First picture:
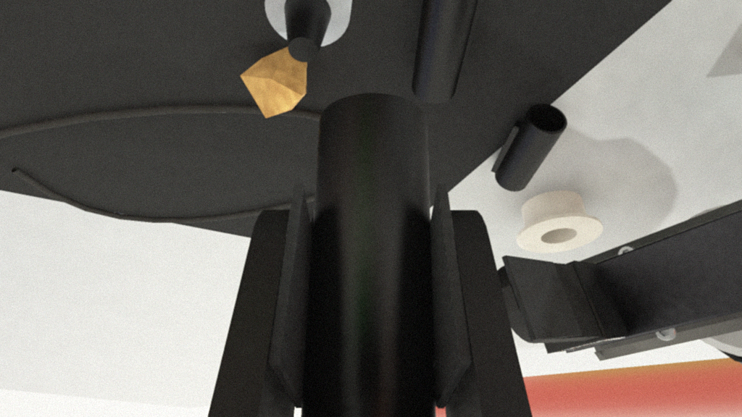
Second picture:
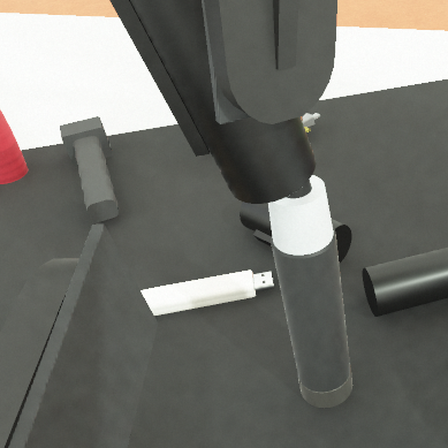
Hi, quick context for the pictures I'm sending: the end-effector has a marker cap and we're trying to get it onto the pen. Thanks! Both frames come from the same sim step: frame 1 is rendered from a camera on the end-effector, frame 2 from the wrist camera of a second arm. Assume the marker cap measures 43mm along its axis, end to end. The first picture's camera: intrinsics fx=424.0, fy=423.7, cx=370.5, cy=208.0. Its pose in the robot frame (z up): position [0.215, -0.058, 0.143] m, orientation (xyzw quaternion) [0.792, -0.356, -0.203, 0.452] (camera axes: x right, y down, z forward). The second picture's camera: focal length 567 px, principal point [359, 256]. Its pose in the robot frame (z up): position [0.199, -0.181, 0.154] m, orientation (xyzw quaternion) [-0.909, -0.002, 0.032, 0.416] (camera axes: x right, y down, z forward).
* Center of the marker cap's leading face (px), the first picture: [373, 122]
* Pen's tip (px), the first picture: [303, 50]
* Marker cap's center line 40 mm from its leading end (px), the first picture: [368, 400]
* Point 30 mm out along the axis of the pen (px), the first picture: [280, 240]
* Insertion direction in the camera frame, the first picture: [0.00, -0.86, 0.51]
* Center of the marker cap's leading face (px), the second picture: [272, 173]
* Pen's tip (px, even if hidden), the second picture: [290, 154]
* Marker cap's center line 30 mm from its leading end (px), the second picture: [204, 18]
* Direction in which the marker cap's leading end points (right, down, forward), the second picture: [0.23, 0.65, 0.72]
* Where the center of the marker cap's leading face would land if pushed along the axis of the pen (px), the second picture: [276, 193]
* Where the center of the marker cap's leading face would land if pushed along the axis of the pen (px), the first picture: [373, 101]

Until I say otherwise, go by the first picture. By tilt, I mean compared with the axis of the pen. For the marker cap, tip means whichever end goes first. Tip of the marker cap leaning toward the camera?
Yes

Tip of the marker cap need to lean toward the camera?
No

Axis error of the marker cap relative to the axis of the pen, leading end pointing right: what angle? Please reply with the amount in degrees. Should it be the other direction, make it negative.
0

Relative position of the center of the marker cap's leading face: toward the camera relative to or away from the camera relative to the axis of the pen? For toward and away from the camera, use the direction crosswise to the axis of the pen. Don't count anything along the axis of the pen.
Away
